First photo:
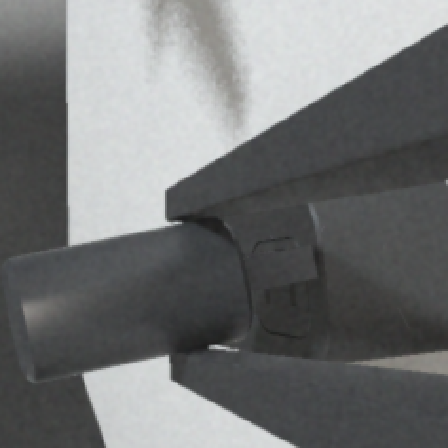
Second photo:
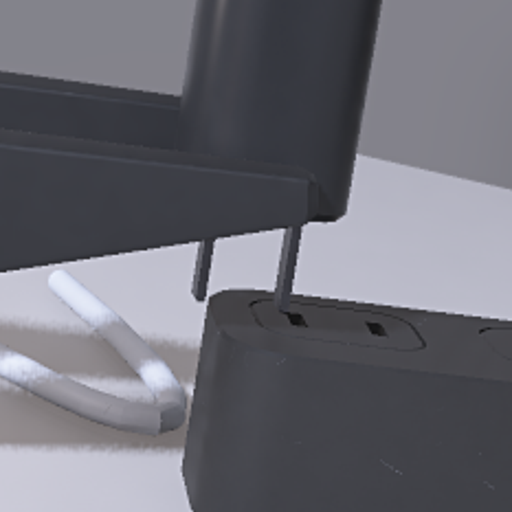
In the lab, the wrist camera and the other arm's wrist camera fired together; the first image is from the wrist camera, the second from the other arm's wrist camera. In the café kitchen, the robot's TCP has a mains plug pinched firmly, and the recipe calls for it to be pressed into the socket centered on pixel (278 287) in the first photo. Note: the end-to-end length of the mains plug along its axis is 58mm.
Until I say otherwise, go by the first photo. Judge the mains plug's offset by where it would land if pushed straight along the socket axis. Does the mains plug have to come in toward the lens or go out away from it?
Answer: out
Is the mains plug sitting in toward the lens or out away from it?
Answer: in
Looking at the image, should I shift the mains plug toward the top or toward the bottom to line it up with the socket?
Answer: Shift it toward the bottom of the image.
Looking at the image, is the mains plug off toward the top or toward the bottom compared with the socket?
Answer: It's off toward the top of the image.
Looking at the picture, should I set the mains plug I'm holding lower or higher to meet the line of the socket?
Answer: lower
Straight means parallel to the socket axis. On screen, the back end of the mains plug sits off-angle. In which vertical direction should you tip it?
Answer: Up
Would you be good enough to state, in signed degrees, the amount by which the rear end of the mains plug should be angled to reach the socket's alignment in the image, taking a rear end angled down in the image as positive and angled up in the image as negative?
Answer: -5°
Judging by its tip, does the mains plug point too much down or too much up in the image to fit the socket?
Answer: up
